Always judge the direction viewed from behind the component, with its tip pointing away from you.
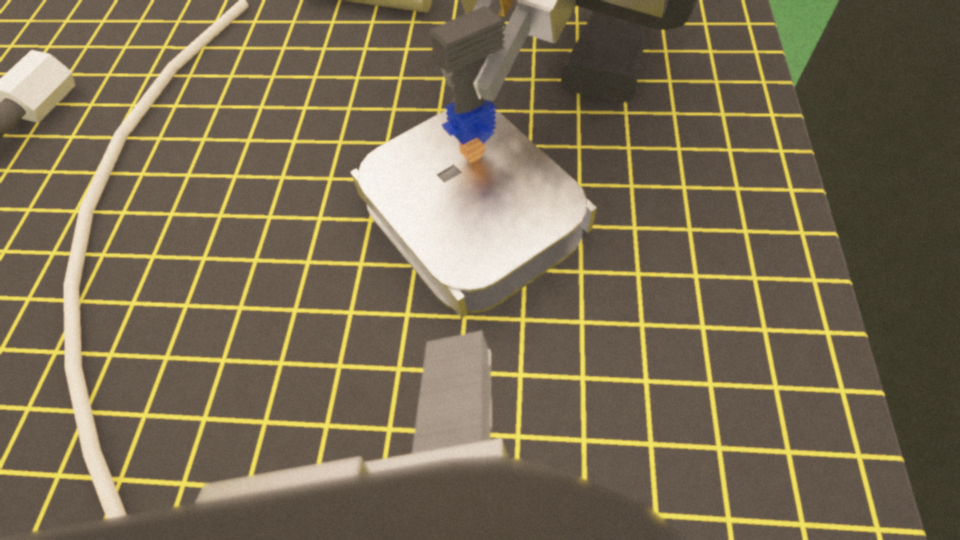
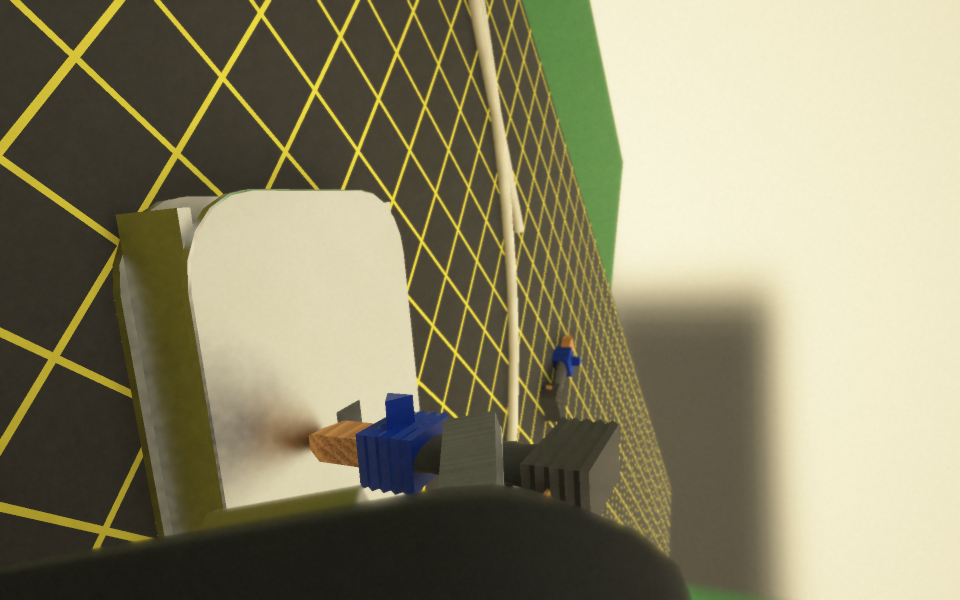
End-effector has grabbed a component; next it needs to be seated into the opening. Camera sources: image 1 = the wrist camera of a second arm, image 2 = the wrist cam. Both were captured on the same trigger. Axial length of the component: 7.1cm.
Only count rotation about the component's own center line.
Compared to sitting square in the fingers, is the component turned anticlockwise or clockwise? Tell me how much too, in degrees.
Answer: 26.8° clockwise

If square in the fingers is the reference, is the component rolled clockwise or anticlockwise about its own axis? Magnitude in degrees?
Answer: 26.8° clockwise
